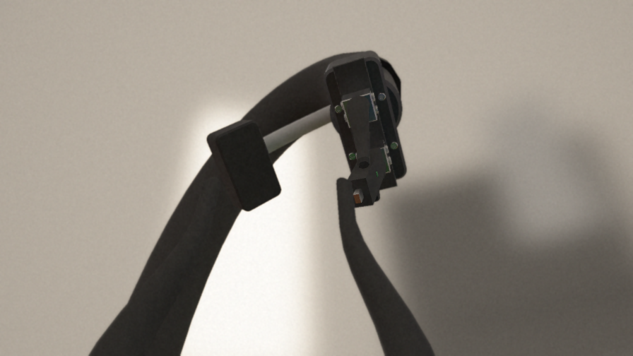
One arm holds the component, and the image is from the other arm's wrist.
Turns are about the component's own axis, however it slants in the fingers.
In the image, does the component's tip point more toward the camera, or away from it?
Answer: toward
